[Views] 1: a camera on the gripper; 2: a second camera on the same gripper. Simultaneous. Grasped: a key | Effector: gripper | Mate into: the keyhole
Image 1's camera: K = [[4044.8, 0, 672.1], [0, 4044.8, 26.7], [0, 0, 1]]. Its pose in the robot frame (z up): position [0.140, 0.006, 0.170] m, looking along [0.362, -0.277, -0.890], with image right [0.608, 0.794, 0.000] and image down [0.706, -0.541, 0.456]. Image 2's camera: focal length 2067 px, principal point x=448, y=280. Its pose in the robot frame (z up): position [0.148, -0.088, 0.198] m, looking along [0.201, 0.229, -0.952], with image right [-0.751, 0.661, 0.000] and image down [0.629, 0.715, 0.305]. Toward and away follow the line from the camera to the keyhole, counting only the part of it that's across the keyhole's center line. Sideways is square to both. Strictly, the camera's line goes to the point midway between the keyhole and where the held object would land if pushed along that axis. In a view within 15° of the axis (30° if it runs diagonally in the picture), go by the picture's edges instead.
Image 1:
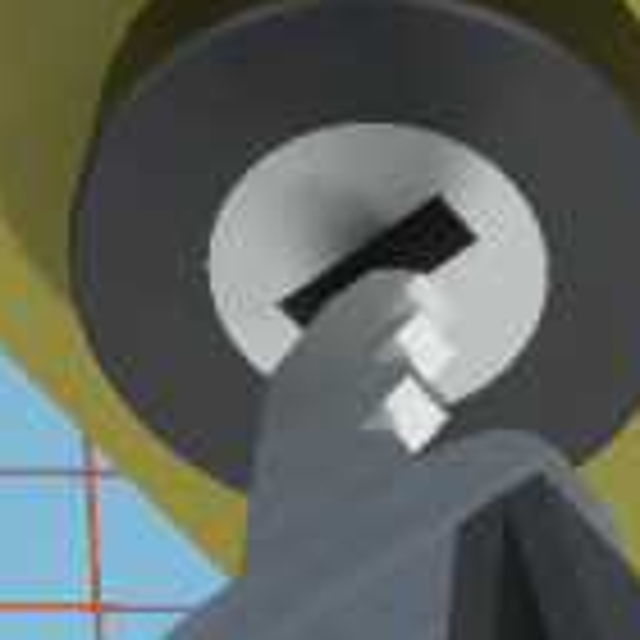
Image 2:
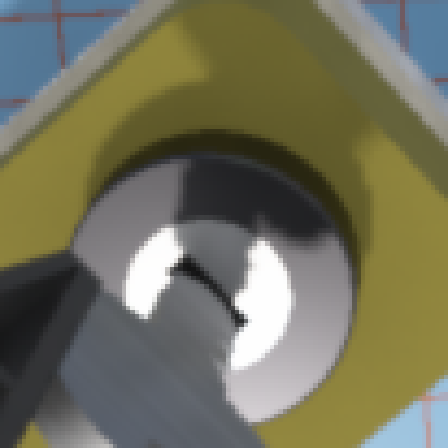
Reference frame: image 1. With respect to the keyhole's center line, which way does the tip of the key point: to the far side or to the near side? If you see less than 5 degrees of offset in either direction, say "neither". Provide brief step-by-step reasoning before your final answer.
Tip at x=371, y=304
20 mm back along its center line: x=340, y=573
If it were straight, that would be at x=336, y=575
The difference has a component of 2.1 px to the near side
At about 21.63 px/mm, that's 2.1 / 21.63 = 0.1 mm
Its rear end leans asin(0.1 / 20) = 0° that way
So: neither
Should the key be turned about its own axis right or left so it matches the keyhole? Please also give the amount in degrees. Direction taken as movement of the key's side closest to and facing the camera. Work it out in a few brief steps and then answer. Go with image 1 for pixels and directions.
Across its tip, its midline runs from x=352, y=284 to x=389, y=324
Matched to the keyhole, that would run from x=352, y=284 to x=389, y=324
So it's rolled about 0°
So: 0 degrees
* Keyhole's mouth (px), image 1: x=378, y=271
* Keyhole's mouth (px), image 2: x=208, y=296
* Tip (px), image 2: x=204, y=304
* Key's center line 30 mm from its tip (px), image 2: x=162, y=431
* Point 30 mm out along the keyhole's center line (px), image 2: x=165, y=416
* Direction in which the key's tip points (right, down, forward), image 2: [0.00, -0.31, 0.95]
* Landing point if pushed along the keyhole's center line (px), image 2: x=208, y=295
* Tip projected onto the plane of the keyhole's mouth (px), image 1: x=375, y=271
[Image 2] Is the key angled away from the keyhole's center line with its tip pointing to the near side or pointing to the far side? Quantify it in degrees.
0 degrees
